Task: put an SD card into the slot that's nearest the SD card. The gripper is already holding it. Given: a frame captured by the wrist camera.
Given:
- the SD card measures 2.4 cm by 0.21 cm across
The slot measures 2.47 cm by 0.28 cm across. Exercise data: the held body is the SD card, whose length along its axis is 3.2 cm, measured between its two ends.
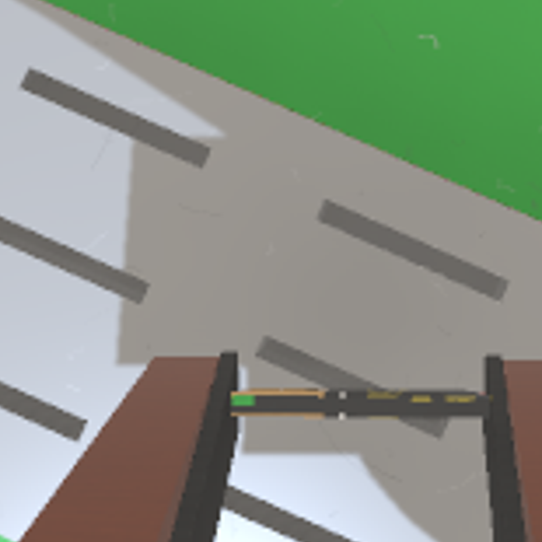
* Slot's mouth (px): (352, 387)
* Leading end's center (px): (358, 398)
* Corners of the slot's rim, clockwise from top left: (264, 334), (450, 418), (441, 439), (254, 356)
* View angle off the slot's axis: 6.3 deg
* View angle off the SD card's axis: 1.2 deg
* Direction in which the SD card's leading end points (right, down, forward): [-0.04, 0.18, 0.98]
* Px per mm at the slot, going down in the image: 8.4
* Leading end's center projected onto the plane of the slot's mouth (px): (360, 388)
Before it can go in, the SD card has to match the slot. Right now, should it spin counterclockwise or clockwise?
clockwise
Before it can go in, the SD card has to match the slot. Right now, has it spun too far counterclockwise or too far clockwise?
counterclockwise
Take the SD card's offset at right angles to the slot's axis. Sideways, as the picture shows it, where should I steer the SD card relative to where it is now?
Further left
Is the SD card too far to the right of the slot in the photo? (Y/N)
Y
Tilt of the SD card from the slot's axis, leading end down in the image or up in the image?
Down
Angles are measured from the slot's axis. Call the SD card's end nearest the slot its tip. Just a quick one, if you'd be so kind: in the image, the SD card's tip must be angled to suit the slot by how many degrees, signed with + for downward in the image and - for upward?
-5.4°
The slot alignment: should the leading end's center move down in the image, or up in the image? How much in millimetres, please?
Up, 0.2 mm
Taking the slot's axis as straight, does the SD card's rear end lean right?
Yes
